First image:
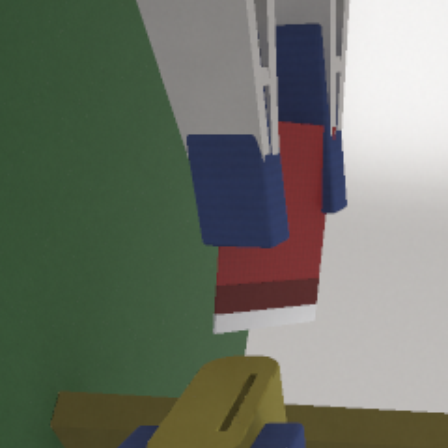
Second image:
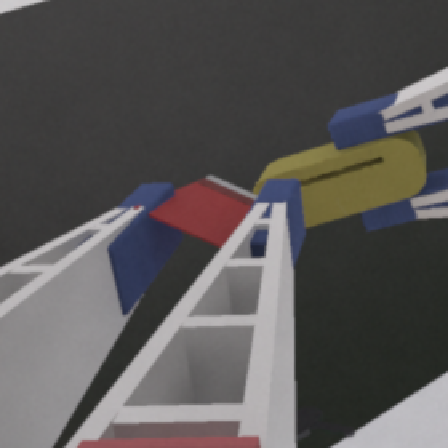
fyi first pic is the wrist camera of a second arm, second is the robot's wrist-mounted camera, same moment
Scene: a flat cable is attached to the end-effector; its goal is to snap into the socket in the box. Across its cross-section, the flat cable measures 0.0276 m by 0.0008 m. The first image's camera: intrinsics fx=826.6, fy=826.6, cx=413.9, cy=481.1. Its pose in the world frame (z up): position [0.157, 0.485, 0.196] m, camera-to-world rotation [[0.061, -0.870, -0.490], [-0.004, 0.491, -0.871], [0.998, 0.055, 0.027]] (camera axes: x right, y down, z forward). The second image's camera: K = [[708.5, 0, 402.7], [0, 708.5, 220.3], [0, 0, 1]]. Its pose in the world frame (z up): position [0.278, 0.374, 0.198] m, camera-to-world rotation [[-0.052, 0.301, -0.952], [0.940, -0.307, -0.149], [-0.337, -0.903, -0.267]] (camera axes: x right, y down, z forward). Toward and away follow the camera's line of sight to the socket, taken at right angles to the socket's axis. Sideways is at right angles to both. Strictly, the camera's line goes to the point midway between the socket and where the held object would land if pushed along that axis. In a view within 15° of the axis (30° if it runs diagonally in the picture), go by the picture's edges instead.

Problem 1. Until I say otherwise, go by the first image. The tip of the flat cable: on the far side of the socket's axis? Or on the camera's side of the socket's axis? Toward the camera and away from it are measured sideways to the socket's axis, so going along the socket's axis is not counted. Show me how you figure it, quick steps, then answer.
The first image: leading end at (266, 326), socket at (239, 399)
The second image: leading end at (256, 197), socket at (334, 174)
Let g be the gap along the axis, d the offset away from the first image's camera, and s the offset to the right in the first image
s ≈ 7.8 mm
In the first image it looks 14.9 mm out along the axis: 0.92 g + 0.38 d - 0.01 s = 14.9
In the second image it looks -17.9 mm across the axis (right is positive): -0.62 d - 0.78 s = -17.9
Solving: g = 8.4 mm, d = 19.1 mm
So: far side
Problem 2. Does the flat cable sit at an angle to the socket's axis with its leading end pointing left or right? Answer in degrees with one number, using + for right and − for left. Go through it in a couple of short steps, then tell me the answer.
Leading end at (266, 326)
30 mm back along its center line: (279, 183)
If it were straight, that would be at (247, 182)
The difference has a component of 31.2 px right
At about 5.0 px/mm, that's 31.2 / 5.0 = 6.2 mm
Its tail end leans asin(6.2 / 30) = 12° that way, so its leading end points left
So: -12
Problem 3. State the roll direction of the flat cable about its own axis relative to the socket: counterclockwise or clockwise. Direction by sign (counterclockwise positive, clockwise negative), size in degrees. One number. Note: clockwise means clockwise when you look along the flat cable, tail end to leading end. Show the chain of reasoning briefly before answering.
Across its leading end, its midline runs from (215, 333) to (312, 320)
Matched to the socket, that would run from (253, 344) to (277, 310)
So it's rolled about 39° clockwise
So: -39
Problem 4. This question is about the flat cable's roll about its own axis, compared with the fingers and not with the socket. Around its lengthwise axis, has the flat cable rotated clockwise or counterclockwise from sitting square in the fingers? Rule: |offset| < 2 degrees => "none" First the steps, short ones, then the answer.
Across its leading end, its midline runs from (215, 333) to (312, 320)
Square in the fingers, that would run from (237, 340) to (292, 313)
So it's rolled about 25° clockwise
So: clockwise
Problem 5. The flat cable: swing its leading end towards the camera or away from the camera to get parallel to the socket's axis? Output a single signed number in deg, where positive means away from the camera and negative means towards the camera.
0
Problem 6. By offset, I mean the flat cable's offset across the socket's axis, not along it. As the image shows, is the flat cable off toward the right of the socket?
Yes
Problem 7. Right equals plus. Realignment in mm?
-7.8 mm
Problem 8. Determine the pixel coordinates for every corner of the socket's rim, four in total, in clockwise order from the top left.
(250, 373), (257, 372), (226, 430), (217, 430)
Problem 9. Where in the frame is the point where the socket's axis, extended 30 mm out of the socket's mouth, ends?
(215, 250)
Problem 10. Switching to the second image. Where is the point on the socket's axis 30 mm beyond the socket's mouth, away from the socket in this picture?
(321, 215)
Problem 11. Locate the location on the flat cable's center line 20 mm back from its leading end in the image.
(229, 212)
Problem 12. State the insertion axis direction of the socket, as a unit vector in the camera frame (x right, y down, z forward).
[0.02, -0.39, 0.92]
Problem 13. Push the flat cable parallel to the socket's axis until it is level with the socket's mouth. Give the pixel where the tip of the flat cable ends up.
(263, 186)
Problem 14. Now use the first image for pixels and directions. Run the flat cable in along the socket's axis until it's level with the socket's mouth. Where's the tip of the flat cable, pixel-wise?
(271, 362)
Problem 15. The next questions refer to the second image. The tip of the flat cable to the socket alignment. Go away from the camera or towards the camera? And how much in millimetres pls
12.2 mm towards
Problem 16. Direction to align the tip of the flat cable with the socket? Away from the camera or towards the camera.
towards
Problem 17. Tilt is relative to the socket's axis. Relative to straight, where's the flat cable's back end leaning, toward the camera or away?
It's leaning toward the camera.
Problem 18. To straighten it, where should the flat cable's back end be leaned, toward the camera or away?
It should be leaned away from the camera.
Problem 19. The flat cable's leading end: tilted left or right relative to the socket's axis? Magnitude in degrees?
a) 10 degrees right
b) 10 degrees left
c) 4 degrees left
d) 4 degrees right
a
